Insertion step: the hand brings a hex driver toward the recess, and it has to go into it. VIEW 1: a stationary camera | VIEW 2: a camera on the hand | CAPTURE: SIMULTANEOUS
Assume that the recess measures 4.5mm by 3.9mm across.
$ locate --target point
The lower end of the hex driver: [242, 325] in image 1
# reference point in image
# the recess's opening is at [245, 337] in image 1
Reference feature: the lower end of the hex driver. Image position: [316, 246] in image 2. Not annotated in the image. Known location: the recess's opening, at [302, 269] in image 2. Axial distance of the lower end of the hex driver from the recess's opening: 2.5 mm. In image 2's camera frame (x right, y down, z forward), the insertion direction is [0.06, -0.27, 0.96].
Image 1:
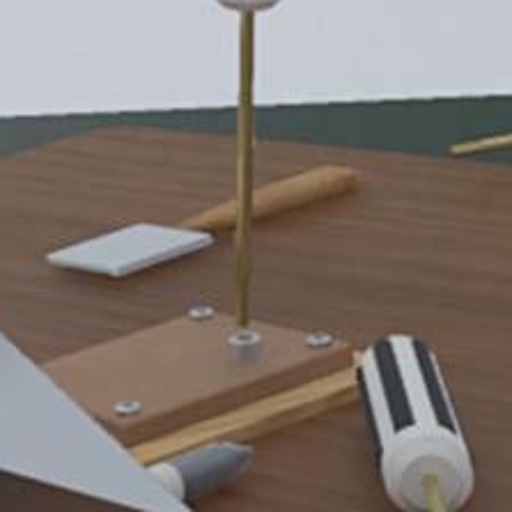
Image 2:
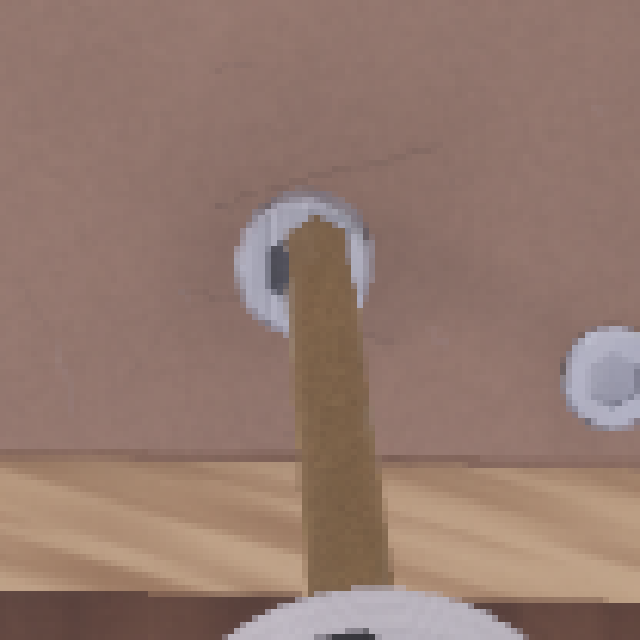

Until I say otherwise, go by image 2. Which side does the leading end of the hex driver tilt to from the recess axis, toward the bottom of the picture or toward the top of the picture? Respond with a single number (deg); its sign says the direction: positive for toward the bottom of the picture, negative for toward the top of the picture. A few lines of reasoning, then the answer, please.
Leading end at [316, 246]
50 mm back along its center line: [345, 540]
If it were straight, that would be at [279, 408]
The difference has a component of 133.5 px toward the bottom of the picture
At about 22.76 px/mm, that's 133.5 / 22.76 = 5.9 mm
Its rear end leans asin(5.9 / 50) = 7° that way, so its leading end points toward the top of the picture
=> -7
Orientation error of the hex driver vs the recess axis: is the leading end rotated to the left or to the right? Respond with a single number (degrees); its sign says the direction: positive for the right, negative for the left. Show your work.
Leading end at [316, 246]
50 mm back along its center line: [345, 540]
If it were straight, that would be at [279, 408]
The difference has a component of 67.3 px to the right
At about 23.11 px/mm, that's 67.3 / 23.11 = 2.9 mm
Its rear end leans asin(2.9 / 50) = 3° that way, so its leading end points to the left
=> -3
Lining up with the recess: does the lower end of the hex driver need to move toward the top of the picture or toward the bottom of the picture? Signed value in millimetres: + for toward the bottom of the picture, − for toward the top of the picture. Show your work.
Leading end at [316, 246], recess at [302, 269]
Gap along the axis ≈ 2.5 mm
Pushed straight in, it lands at [318, 240]
Its miss has a component of 29.8 px toward the top of the picture
Scale that way ≈ 18.15 px/mm
Offset = 29.8 / 18.15 = 1.6 mm
=> 1.6
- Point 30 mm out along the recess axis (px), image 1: [231, 216]
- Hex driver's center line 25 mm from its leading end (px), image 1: [243, 225]
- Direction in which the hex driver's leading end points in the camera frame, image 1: [0.02, 0.98, 0.20]
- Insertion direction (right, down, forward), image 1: [0.13, 0.98, 0.14]
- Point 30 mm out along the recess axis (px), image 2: [280, 359]
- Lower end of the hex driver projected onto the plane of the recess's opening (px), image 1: [243, 335]
